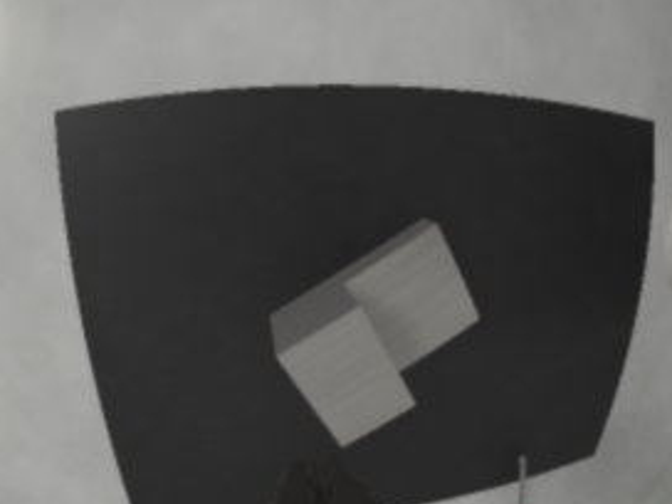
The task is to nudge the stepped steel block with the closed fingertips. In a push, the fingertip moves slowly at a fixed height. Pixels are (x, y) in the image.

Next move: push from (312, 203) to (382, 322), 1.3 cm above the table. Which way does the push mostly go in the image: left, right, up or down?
down

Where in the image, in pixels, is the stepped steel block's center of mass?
(364, 338)

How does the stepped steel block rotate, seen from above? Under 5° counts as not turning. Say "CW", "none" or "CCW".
CW
